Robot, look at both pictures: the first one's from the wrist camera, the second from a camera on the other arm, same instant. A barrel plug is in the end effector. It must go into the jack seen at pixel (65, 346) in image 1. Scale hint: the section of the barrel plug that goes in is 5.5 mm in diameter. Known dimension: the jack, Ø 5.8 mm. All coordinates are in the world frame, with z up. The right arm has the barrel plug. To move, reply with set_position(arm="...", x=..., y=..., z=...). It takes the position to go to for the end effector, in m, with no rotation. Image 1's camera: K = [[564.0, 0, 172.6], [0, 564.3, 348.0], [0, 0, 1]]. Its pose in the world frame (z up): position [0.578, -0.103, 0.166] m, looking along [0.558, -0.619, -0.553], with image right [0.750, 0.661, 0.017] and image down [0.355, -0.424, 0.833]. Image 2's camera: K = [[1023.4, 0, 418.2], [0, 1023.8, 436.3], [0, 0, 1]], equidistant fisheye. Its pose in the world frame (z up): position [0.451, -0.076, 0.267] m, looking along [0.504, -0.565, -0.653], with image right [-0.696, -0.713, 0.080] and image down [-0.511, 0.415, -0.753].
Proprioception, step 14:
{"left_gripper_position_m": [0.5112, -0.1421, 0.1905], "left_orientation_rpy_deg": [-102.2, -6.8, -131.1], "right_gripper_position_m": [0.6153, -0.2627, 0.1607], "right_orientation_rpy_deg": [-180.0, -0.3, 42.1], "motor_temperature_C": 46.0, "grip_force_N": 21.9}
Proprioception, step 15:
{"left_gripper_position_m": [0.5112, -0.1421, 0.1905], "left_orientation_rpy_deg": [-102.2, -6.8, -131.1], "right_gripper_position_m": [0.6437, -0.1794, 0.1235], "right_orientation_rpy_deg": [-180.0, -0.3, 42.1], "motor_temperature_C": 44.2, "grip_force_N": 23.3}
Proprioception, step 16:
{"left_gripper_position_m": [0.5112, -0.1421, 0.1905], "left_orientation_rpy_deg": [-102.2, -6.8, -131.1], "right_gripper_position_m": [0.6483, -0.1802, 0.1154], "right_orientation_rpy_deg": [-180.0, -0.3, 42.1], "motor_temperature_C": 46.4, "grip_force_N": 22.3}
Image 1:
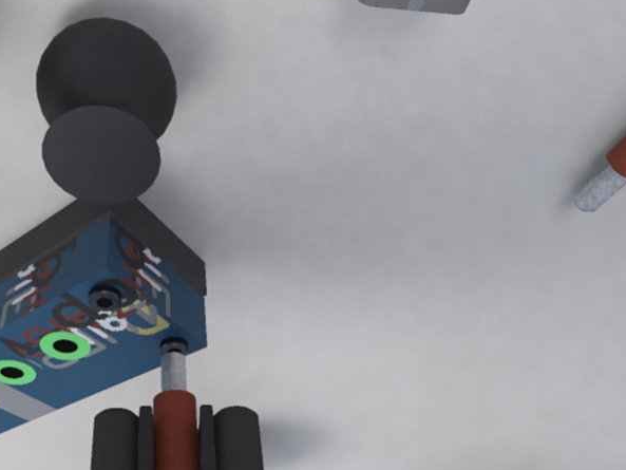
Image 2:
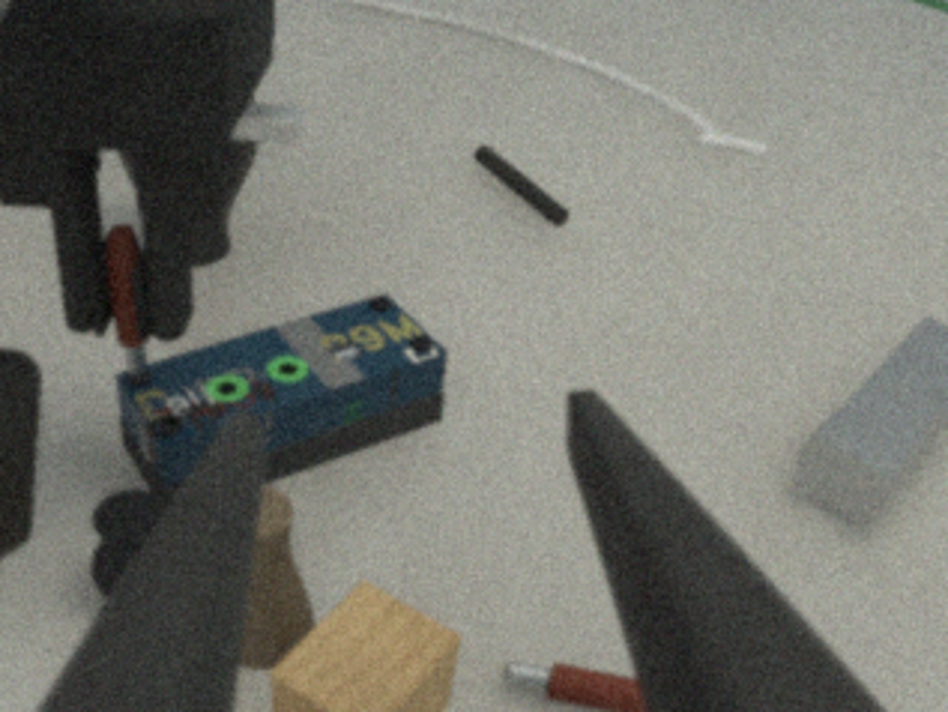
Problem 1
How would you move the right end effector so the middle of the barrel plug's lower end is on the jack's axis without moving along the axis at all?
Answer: set_position(arm="right", x=0.6312, y=-0.1978, z=0.1154)

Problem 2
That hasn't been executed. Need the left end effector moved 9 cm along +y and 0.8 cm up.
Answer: set_position(arm="left", x=0.5112, y=-0.0521, z=0.1985)
